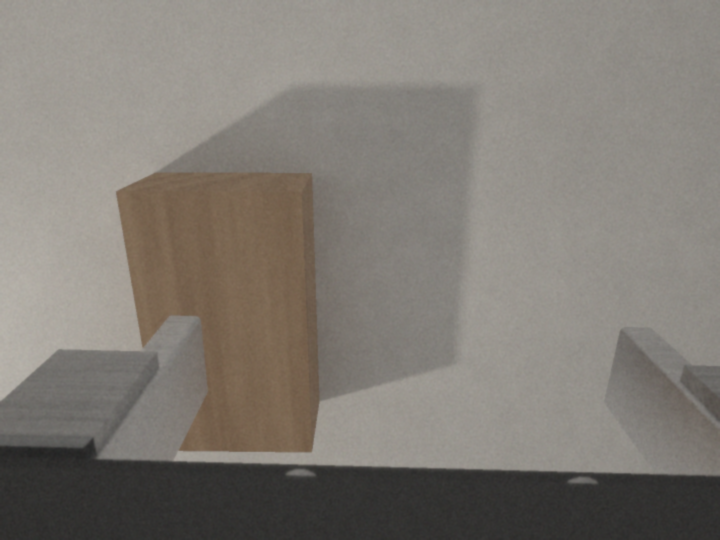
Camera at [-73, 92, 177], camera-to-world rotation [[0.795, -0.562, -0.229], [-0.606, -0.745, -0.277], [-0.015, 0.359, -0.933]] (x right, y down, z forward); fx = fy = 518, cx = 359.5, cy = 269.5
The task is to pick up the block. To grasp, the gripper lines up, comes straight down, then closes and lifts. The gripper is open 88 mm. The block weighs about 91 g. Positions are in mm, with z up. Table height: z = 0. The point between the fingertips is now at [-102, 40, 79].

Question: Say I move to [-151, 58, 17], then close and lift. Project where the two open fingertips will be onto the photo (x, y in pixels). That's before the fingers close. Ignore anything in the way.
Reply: [117, 300] and [374, 306]

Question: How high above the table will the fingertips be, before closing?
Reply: 17 mm

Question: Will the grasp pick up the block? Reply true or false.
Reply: true

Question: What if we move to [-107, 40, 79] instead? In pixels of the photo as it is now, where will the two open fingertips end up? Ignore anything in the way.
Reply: [189, 367] and [590, 377]

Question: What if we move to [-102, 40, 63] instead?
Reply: [224, 321] and [581, 330]
